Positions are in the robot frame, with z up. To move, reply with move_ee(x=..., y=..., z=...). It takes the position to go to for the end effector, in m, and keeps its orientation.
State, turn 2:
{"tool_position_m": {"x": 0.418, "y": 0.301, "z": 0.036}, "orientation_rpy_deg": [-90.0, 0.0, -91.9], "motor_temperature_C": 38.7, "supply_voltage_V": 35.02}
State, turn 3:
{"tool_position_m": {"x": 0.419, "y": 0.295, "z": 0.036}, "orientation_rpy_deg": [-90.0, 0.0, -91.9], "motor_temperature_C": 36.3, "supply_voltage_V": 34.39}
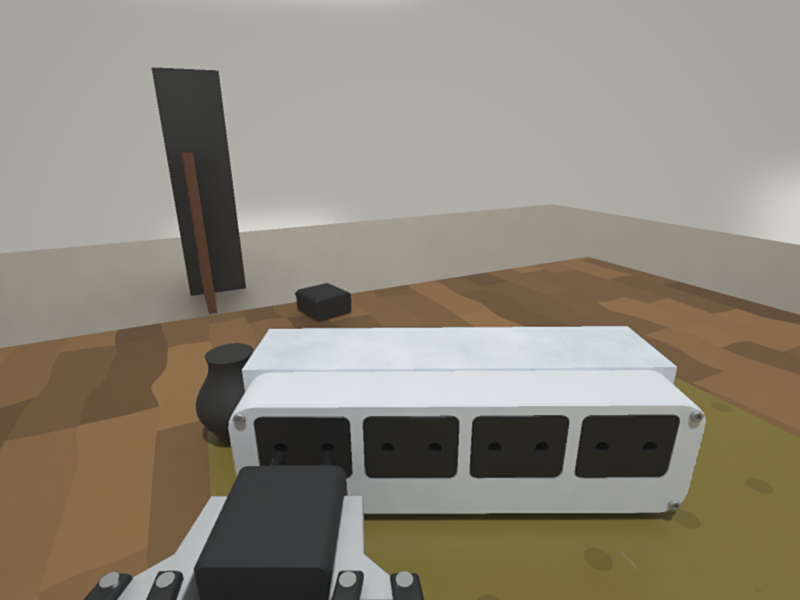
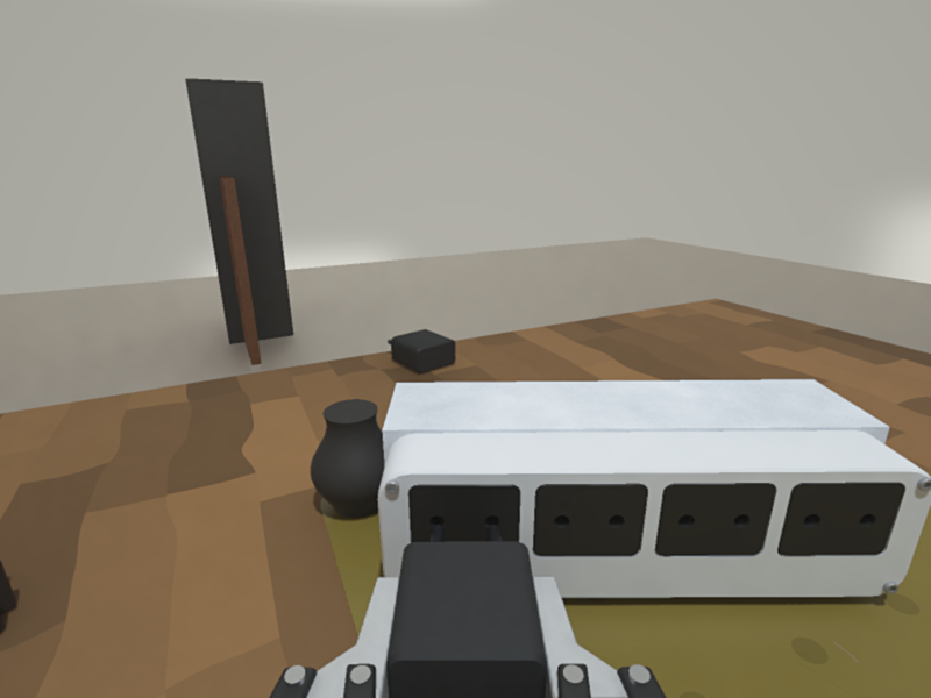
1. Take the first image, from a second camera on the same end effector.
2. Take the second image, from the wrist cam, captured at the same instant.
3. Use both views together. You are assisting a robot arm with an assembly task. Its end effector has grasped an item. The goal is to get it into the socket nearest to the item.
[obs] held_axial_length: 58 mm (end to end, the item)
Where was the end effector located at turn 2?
{"x": 0.418, "y": 0.301, "z": 0.036}
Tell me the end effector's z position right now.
0.036 m
